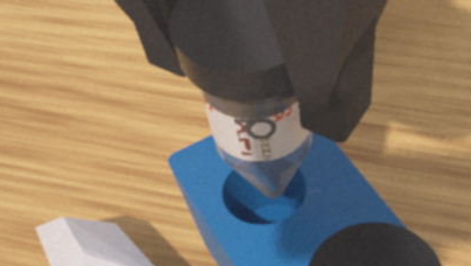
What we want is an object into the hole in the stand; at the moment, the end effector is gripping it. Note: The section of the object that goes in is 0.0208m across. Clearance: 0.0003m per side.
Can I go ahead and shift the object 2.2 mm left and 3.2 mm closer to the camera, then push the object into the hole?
No. That move goes the wrong way. Move the object 2.2 mm left and 3.2 mm farther from the camera. Then push it straight in.
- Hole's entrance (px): [264, 189]
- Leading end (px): [273, 189]
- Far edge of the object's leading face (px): [271, 180]
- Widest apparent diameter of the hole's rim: 85 px
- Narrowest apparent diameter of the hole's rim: 68 px
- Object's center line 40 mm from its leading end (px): [249, 54]
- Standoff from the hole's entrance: 3.4 mm
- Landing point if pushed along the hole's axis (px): [275, 197]
